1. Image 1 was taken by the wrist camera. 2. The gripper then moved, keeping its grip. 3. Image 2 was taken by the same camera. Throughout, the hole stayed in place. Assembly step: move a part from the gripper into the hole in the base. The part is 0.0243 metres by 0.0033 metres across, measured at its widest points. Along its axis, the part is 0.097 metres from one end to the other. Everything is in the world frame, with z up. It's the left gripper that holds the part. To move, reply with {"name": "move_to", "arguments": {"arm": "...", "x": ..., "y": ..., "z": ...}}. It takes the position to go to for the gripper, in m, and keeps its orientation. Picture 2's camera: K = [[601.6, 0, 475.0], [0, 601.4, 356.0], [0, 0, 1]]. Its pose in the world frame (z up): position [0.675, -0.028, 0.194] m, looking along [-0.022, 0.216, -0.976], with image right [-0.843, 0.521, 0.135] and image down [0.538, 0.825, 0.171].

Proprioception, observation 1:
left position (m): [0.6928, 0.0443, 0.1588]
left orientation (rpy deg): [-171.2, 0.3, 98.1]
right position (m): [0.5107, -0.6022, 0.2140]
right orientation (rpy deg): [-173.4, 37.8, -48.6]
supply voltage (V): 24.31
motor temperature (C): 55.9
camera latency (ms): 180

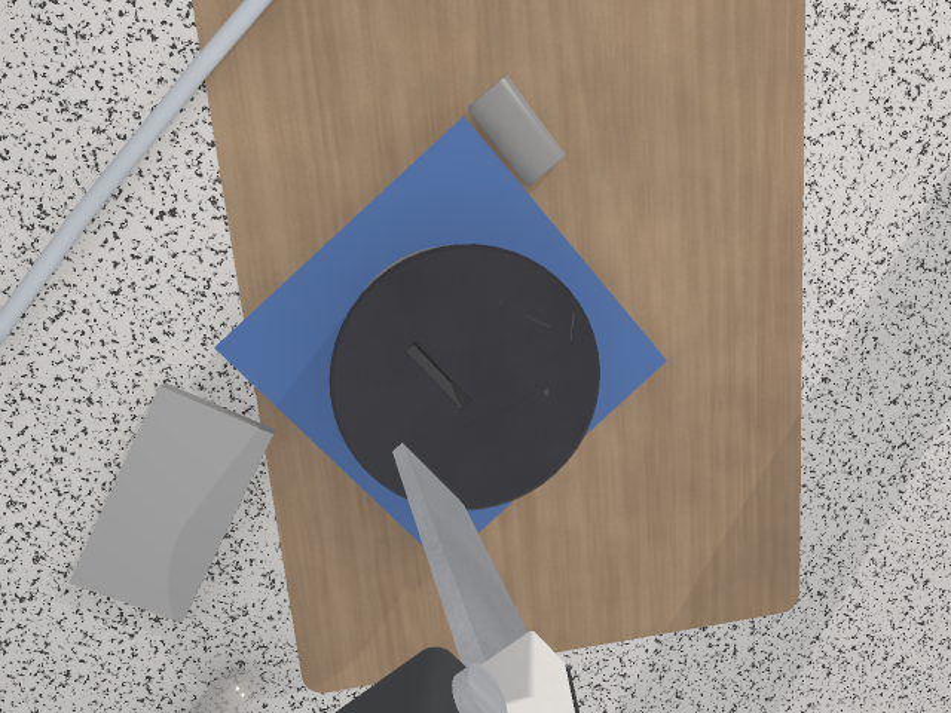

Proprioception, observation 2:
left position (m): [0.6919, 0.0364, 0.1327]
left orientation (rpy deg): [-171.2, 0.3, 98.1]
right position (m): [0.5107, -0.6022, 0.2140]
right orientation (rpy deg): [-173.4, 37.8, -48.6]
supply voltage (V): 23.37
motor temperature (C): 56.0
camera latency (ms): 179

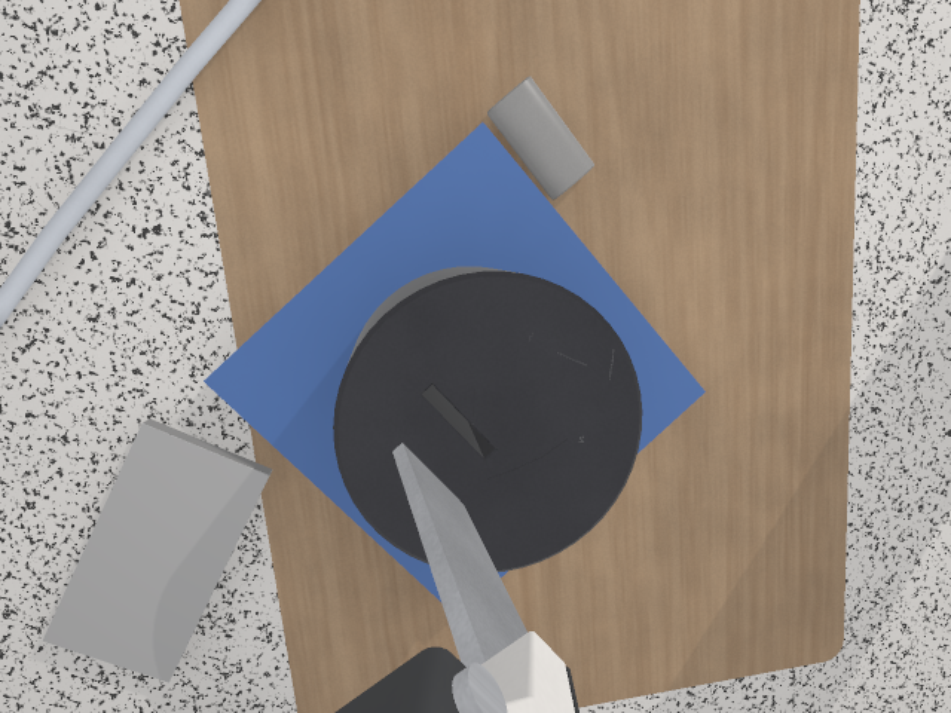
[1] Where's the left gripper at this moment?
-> [0.6919, 0.0364, 0.1327]
